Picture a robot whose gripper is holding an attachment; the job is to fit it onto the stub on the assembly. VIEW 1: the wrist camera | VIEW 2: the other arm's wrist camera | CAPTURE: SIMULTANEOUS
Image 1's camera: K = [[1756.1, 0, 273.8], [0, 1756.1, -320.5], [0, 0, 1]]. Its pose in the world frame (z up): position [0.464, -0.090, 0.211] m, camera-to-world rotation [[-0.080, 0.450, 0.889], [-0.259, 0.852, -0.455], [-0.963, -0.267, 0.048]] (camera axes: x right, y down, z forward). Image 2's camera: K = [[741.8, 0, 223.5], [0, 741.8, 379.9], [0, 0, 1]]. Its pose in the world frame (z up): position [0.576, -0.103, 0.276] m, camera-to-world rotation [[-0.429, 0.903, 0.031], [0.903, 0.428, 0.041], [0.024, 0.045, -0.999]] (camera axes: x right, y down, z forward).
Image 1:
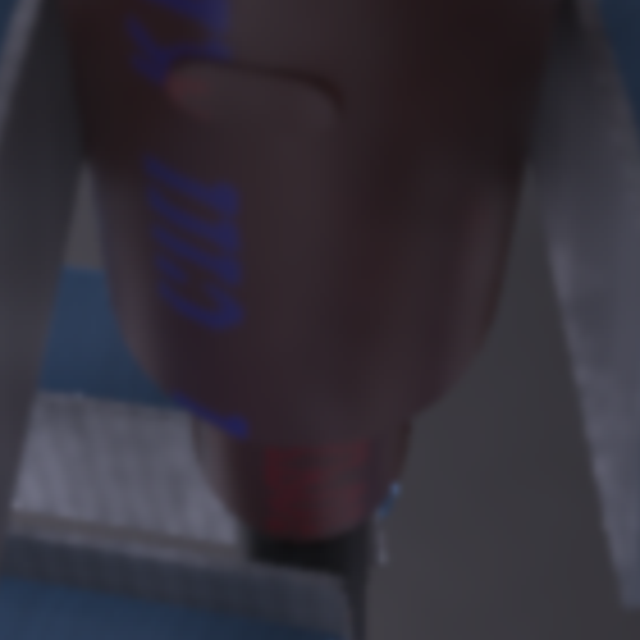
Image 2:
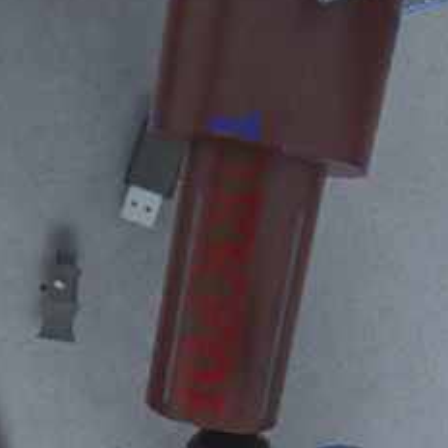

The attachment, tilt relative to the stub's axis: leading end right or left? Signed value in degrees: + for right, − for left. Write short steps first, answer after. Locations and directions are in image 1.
Leading end at [301, 428]
30 mm back along its center line: [304, 196]
If it were straight, that would be at [299, 93]
The difference has a component of 4.3 px right
At about 19.55 px/mm, that's 4.3 / 19.55 = 0.2 mm
Its tail end leans asin(0.2 / 30) = 0° that way
So: 0
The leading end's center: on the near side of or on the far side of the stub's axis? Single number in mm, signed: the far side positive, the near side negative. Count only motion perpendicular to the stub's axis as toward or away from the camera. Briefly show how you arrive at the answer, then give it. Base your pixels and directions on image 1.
Image 1: leading end at [301, 428], stub at [301, 467]
Image 2: leading end at [210, 412], stub at [227, 425]
Let g be the gap along the axis, d the offset away from image 1's camera, and s the offset to the right in image 1
s ≈ 0.0 mm
In image 1 it looks 2.2 mm out along the axis: 0.52 g + 0.85 d = 2.2
In image 2 it looks 1.3 mm out along the axis: 0.95 g - 0.06 d + 0.3 s = 1.3
Solving: g = 1.5 mm, d = 1.7 mm
So: +1.7
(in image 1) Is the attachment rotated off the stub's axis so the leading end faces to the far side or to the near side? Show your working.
If it were straight, the attachment would be seen about 33° from end-on
It's seen about 21° from end-on
Its tail end leans 33 - 21 = 12° to the near side, so its leading end points to the far side
So: Far side
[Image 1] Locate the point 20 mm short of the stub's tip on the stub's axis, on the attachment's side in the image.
[300, 260]
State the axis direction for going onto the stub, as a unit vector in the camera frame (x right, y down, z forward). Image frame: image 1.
[0.01, 0.83, 0.56]
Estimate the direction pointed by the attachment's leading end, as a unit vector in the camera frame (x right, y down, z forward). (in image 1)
[0.01, 0.69, 0.72]
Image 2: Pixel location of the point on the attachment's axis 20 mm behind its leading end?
[247, 210]
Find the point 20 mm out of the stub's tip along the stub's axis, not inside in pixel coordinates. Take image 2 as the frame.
[223, 222]
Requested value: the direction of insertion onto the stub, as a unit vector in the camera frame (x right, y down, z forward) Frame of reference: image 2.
[0.02, 0.97, 0.25]
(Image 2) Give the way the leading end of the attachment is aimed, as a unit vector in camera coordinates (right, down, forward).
[-0.18, 0.96, 0.19]
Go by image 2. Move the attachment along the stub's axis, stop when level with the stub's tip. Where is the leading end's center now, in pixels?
[211, 426]
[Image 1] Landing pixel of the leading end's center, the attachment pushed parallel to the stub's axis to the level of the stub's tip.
[301, 442]
